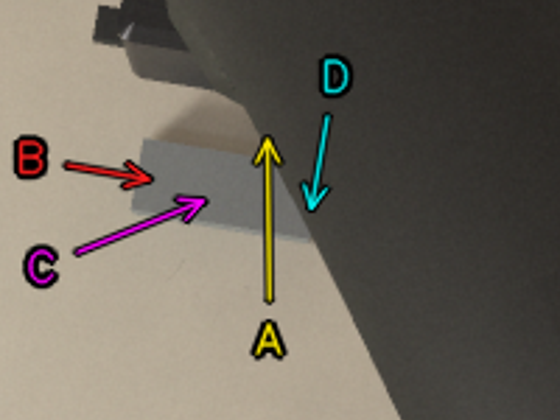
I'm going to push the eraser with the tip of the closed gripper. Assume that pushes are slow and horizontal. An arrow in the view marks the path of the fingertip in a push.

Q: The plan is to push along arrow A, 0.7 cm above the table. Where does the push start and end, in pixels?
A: From [269, 300] to [267, 140]

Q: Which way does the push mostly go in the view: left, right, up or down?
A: up

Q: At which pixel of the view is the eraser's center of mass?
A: [227, 191]

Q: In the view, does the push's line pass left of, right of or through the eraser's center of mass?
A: Right of it

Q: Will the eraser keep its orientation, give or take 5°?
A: No
